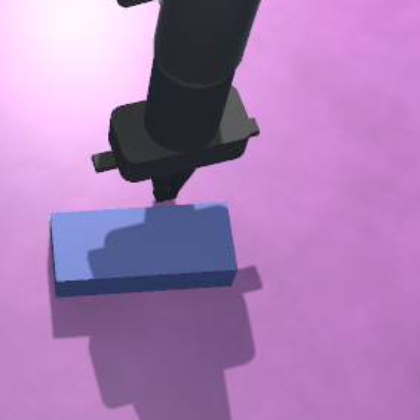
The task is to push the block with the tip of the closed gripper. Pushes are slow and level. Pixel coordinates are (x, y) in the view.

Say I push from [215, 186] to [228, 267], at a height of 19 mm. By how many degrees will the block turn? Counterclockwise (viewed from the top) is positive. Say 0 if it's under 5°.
-35

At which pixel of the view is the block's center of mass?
[141, 249]
